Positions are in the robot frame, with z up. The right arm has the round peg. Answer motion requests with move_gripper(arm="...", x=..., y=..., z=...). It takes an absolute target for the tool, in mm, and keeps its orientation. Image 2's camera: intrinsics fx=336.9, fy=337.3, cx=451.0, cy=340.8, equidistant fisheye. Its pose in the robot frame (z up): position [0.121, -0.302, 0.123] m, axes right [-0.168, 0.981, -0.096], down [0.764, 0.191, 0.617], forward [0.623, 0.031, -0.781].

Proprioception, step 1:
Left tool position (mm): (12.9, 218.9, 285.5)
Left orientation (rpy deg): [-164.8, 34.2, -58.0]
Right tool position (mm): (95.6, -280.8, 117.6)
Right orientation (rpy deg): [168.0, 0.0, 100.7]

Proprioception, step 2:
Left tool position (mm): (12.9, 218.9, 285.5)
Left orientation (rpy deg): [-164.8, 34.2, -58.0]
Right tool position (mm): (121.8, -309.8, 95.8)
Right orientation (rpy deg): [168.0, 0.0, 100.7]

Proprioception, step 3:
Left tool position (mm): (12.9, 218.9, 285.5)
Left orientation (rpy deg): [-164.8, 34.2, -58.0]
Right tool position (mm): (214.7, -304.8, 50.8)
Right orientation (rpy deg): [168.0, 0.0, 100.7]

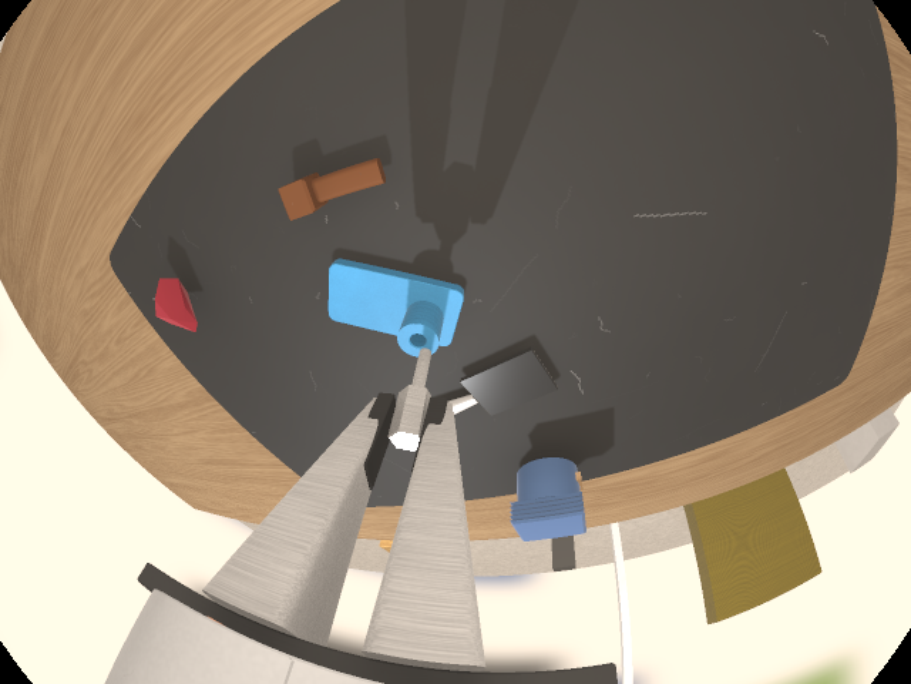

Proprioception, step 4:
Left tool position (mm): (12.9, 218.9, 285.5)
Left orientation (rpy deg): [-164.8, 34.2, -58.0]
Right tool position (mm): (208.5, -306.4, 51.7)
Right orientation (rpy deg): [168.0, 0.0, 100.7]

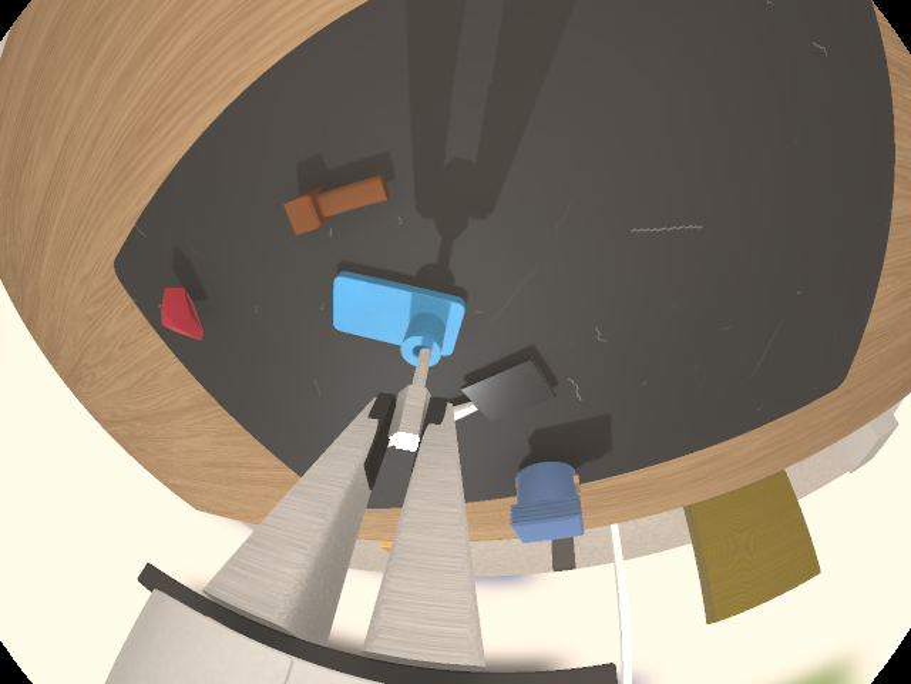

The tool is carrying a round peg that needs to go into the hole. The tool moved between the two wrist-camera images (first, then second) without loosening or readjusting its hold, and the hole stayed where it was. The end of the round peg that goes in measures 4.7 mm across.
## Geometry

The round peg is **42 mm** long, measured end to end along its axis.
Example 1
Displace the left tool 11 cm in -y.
move_gripper(arm="left", x=12.9, y=108.9, z=285.5)
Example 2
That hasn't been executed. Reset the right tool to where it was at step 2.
move_gripper(arm="right", x=121.8, y=-309.8, z=95.8)
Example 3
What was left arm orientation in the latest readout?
[-164.8, 34.2, -58.0]
